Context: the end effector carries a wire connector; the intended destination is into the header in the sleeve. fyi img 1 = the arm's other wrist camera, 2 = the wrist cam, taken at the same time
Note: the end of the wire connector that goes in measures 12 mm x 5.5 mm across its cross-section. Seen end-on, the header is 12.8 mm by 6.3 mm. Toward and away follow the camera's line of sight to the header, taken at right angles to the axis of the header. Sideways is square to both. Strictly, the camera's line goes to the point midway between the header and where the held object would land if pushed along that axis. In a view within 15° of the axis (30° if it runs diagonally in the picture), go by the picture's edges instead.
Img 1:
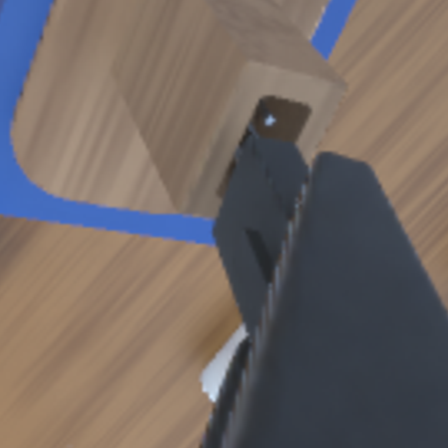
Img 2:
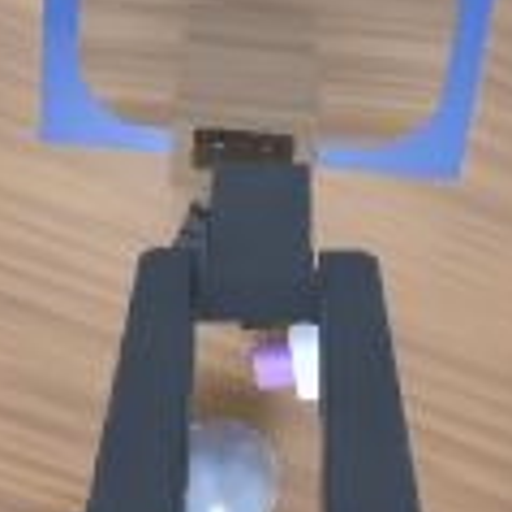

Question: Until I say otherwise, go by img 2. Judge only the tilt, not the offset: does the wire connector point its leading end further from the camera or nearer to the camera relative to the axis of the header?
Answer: Nearer
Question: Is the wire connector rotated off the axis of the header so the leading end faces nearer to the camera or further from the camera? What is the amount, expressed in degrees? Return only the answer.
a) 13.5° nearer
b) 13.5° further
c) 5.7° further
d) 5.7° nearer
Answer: d
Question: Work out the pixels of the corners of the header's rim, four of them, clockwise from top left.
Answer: (194, 126), (296, 135), (290, 179), (190, 170)
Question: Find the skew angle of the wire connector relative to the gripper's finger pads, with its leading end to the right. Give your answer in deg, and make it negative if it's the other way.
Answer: 0.1
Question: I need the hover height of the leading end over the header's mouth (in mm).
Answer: 3.6 mm
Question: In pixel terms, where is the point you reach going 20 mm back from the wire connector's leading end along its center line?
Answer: (258, 285)
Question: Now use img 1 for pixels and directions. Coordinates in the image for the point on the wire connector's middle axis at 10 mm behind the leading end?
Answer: (278, 246)
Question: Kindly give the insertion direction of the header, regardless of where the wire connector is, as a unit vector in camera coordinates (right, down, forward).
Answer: [-0.36, -0.51, 0.78]
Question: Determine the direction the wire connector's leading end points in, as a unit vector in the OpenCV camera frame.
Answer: [-0.27, -0.50, 0.82]
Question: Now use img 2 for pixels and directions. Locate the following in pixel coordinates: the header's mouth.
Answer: (243, 153)
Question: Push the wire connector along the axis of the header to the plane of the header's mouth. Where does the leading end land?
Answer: (261, 165)
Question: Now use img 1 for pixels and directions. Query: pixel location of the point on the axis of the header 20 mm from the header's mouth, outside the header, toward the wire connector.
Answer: (341, 271)
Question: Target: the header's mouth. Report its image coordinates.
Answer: (263, 152)
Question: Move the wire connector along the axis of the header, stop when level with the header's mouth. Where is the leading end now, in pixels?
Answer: (241, 169)
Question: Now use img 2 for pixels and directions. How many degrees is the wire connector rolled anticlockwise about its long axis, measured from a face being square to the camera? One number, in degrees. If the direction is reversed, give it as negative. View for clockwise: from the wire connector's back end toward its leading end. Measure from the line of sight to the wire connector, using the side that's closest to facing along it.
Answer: 0.2
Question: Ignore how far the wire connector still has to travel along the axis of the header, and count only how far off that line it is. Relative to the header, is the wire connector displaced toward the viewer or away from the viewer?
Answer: Away from the viewer
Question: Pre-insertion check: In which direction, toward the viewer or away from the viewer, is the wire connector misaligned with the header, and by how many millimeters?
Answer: Away from the viewer, 1.7 mm
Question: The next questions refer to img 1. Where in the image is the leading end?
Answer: (252, 188)
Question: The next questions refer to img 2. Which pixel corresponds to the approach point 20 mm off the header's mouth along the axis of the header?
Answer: (238, 238)
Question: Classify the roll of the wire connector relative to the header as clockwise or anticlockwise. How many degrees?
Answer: Anticlockwise, 4.7°
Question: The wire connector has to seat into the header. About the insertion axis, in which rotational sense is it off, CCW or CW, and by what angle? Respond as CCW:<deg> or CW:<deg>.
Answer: CCW:4.7
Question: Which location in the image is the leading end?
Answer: (261, 179)
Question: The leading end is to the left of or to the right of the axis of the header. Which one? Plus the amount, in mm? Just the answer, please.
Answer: Right, 2.4 mm
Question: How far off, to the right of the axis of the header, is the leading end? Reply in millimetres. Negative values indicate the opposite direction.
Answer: 2.4
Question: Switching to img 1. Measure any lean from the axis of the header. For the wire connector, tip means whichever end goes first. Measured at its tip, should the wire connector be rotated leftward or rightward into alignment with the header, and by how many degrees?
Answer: Leftward, 3.9°
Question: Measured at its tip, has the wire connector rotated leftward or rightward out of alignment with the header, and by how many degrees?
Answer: Rightward, 3.9°
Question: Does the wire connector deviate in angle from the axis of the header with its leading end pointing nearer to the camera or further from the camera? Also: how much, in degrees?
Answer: Further, 4.1°
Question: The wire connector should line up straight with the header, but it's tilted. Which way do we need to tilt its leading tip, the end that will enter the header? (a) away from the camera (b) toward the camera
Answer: b
